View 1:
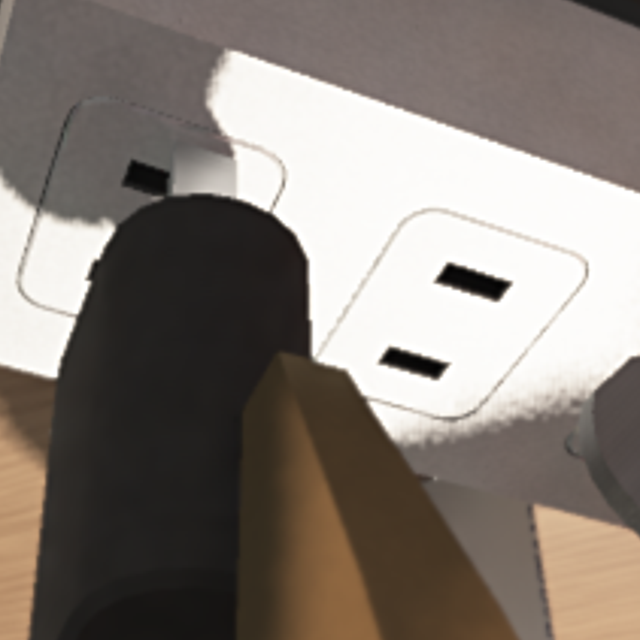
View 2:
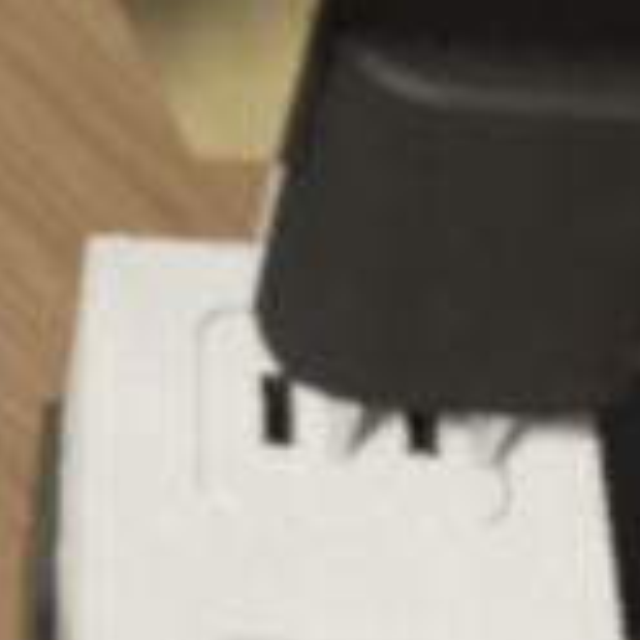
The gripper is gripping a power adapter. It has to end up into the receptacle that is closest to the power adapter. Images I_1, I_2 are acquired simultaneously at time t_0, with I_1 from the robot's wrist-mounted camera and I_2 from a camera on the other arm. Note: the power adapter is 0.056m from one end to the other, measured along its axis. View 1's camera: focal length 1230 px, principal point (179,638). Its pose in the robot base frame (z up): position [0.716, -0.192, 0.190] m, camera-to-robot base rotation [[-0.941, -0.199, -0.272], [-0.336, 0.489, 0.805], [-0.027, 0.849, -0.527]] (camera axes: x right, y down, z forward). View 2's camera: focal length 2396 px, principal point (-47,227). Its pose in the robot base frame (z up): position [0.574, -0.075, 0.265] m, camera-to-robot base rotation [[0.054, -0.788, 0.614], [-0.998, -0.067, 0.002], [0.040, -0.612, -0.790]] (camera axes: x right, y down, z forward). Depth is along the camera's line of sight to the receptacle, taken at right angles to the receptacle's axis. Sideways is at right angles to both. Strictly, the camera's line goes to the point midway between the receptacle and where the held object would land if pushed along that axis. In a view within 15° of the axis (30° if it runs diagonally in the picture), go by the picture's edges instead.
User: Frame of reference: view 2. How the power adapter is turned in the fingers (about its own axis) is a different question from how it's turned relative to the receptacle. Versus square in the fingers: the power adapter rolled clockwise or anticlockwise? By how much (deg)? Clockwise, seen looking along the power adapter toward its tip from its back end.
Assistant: 0.0 deg

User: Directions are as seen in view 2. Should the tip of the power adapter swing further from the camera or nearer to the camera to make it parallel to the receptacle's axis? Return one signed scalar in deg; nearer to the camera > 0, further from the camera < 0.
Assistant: 0.0

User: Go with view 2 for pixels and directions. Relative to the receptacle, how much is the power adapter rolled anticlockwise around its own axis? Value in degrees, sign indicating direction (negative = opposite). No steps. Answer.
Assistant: 0.0

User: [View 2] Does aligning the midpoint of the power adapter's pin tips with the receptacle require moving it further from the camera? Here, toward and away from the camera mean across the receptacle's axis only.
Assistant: yes

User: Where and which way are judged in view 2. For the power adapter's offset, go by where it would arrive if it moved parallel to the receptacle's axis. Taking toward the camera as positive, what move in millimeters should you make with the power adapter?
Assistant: -0.7 mm

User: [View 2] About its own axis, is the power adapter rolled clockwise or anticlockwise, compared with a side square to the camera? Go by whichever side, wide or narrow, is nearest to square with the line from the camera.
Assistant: anticlockwise

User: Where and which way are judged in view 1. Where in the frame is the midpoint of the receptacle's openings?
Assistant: (144,234)

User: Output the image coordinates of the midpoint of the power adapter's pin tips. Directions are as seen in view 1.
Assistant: (181,205)

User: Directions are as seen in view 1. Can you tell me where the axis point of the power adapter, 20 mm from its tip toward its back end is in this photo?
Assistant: (176,352)

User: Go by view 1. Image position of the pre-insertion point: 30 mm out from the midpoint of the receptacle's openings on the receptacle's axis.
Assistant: (130,462)

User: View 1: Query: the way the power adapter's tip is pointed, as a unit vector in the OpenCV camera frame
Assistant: [0.03, -0.85, 0.53]

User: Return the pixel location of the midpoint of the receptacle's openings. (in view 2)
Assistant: (349,414)

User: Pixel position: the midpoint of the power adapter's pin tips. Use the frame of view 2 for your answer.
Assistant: (404,439)

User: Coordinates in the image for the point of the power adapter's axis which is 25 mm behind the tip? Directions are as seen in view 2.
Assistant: (463,268)

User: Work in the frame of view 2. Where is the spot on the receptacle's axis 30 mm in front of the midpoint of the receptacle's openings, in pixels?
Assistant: (414,204)

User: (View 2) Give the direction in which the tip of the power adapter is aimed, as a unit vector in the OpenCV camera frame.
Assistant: [-0.04, 0.61, 0.79]

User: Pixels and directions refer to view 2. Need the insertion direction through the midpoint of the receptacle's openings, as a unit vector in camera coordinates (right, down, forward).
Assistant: [-0.04, 0.61, 0.79]

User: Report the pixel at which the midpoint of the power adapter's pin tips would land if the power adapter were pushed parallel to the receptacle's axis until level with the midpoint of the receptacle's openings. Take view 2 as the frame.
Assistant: (404,440)

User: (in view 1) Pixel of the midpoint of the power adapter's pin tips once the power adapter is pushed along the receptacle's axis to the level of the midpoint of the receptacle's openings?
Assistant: (181,204)
